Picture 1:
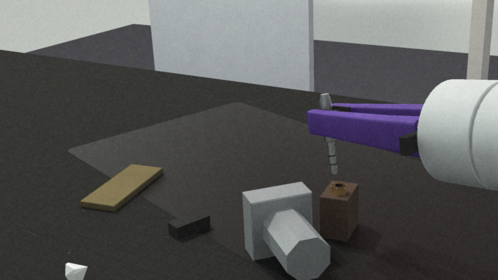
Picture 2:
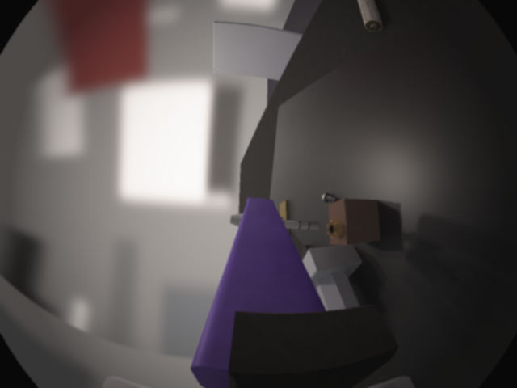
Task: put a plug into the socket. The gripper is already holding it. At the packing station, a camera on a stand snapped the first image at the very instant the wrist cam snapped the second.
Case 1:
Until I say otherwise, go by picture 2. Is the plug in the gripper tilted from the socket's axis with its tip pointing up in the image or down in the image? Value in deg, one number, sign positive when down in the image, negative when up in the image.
5
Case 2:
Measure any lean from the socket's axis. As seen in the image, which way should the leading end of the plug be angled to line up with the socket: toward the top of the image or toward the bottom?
top
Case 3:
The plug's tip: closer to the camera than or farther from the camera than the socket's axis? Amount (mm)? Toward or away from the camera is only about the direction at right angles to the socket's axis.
Farther, 5.1 mm
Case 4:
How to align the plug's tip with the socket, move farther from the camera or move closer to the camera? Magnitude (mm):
Closer, 5.1 mm
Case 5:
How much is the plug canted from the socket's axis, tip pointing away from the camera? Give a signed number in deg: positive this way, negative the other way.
-9
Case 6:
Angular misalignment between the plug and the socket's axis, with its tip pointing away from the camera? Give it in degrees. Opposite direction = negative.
-9
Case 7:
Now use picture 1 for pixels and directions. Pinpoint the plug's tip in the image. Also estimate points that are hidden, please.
(334, 174)
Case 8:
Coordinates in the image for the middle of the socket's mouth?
(338, 185)
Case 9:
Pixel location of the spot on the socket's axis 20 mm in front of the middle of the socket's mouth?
(338, 163)
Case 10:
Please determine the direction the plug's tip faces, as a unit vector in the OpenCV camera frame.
[0.14, 0.97, 0.22]
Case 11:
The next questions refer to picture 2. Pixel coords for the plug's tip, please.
(319, 226)
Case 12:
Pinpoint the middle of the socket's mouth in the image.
(331, 229)
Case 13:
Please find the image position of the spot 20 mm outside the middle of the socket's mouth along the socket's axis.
(309, 230)
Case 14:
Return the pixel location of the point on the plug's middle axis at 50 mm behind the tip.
(256, 221)
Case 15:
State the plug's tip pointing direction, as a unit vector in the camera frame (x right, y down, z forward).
[1.00, 0.09, 0.03]
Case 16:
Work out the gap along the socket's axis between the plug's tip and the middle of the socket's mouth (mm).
8.1 mm
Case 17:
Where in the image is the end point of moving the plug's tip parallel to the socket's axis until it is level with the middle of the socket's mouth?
(327, 225)
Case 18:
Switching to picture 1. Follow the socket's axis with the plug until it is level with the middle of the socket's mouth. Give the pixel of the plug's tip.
(334, 183)
